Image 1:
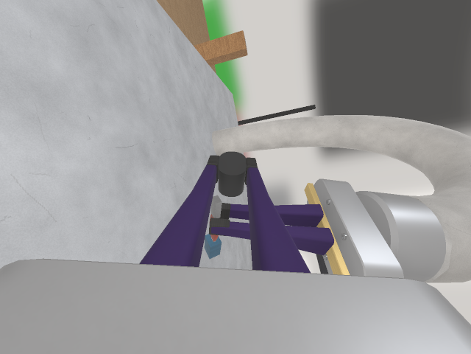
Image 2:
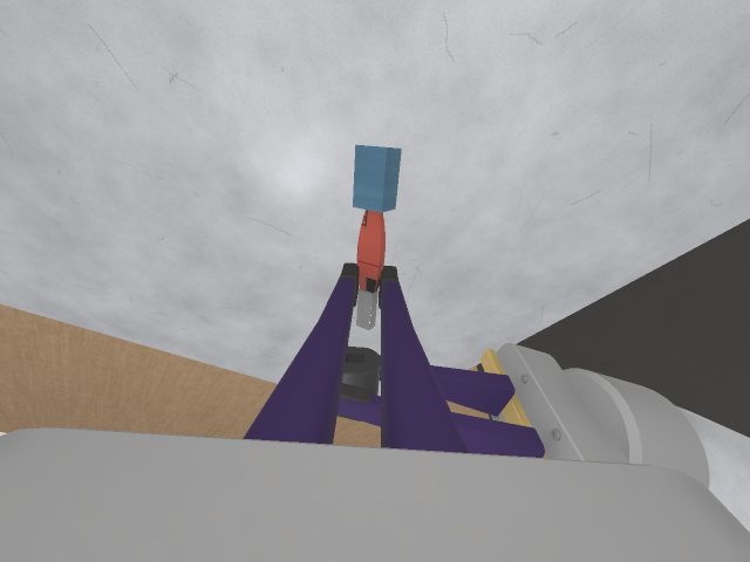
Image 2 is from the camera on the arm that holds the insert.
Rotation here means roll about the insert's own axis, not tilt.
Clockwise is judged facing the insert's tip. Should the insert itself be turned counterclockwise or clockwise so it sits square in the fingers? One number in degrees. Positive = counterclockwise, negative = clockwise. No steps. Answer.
-31
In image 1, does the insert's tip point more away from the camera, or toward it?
Toward
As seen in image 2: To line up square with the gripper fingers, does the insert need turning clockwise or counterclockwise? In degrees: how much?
31° counterclockwise
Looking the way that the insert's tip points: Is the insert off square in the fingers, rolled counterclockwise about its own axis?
No
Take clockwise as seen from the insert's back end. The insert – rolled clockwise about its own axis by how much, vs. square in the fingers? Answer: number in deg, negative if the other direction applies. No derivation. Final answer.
31
